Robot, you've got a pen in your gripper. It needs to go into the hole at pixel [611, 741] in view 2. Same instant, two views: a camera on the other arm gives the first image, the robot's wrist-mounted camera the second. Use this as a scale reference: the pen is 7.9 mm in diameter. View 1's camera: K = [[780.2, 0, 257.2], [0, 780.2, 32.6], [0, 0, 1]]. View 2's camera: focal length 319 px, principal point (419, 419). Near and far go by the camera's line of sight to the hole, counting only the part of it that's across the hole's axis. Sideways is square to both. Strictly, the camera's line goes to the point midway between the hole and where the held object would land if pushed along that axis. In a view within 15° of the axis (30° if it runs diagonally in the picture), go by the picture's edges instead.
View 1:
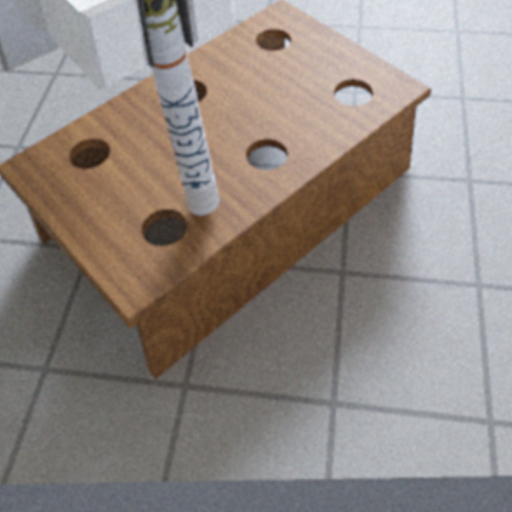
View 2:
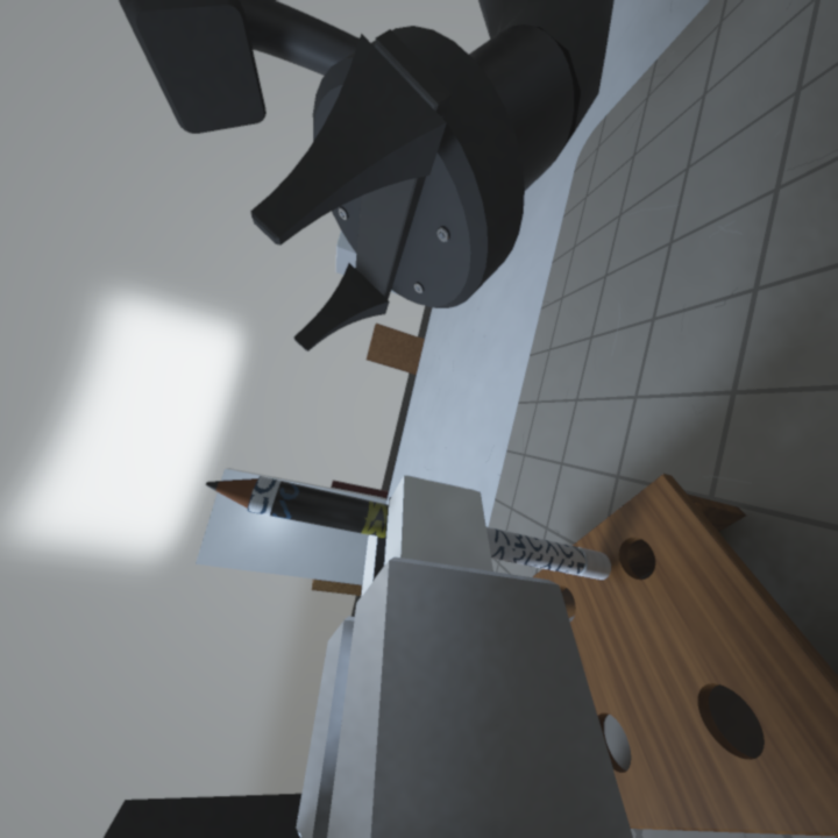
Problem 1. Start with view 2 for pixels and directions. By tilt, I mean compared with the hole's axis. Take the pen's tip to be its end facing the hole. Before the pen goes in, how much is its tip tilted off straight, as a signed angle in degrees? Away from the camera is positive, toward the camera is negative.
+4°
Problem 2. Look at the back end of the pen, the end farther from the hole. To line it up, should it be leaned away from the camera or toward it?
Away
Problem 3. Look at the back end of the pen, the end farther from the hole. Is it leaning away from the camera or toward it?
Toward it
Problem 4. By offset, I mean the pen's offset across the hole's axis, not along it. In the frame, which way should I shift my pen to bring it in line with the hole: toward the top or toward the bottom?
bottom
